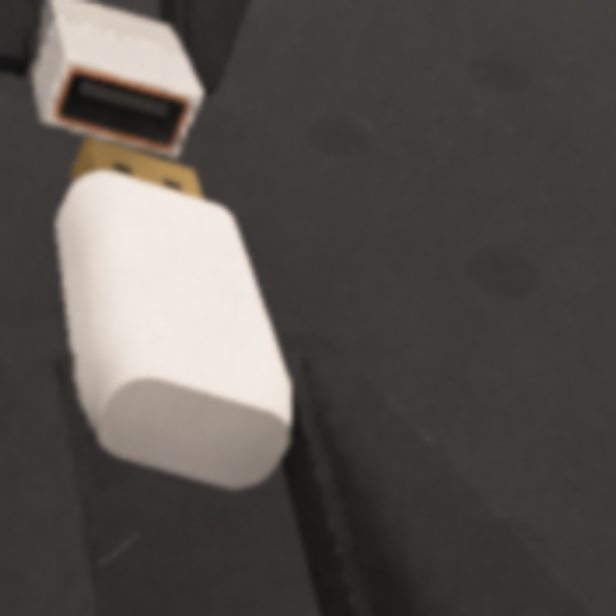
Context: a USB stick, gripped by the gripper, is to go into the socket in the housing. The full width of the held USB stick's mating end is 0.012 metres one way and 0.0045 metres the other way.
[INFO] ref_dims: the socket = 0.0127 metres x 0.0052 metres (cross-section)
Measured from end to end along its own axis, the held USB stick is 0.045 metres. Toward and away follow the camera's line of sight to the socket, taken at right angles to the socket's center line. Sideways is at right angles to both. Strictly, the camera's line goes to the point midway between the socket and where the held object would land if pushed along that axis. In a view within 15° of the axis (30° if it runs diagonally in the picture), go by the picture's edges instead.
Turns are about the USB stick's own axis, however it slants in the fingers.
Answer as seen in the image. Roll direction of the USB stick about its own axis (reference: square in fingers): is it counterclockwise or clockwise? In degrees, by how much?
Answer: 18° clockwise
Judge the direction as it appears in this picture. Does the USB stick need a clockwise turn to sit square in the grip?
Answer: no
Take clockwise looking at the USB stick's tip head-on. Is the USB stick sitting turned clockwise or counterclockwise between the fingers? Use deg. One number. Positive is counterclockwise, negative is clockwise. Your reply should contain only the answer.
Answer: 18
